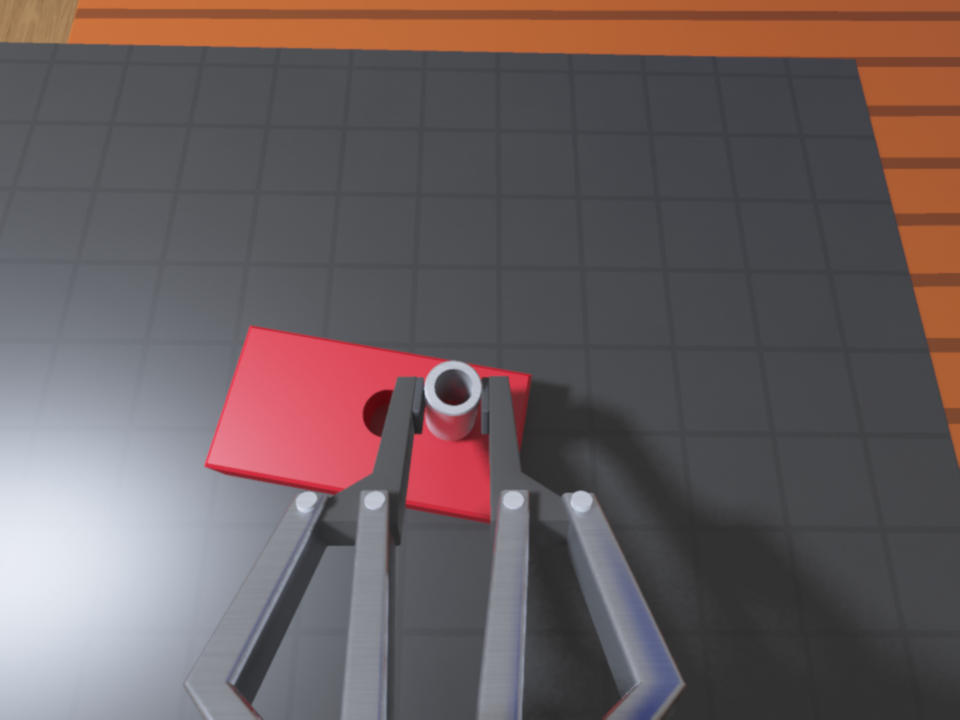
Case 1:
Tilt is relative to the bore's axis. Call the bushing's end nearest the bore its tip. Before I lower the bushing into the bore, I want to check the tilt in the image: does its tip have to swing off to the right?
Yes
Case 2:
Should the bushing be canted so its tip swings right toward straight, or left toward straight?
Right
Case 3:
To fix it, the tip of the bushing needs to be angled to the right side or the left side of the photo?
It needs to be angled to the right side.
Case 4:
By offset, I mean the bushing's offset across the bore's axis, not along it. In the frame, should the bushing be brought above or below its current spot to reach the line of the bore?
Above
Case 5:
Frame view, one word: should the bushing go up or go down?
up
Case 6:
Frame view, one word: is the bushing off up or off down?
down
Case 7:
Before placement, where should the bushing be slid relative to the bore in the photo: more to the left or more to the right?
It should be slid more to the left.
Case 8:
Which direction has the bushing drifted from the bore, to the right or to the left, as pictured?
It has drifted to the right.
